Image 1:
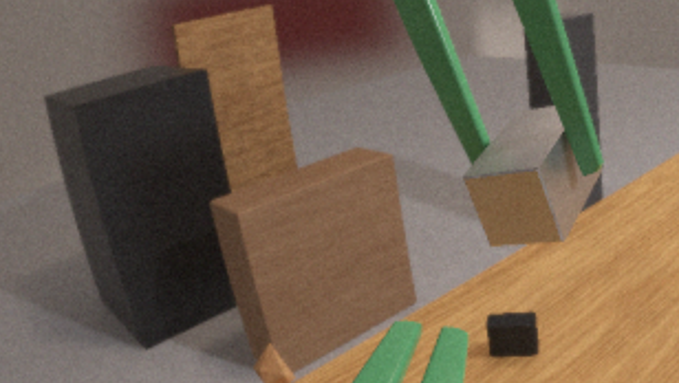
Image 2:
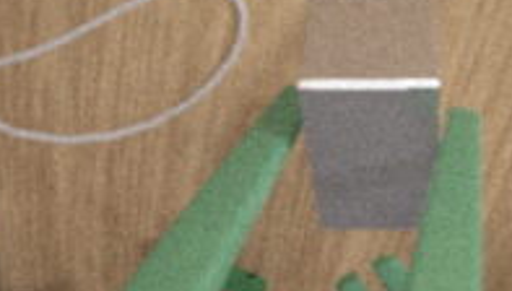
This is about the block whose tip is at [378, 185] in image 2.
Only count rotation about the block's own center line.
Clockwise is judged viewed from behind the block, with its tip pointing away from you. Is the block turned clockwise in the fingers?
No
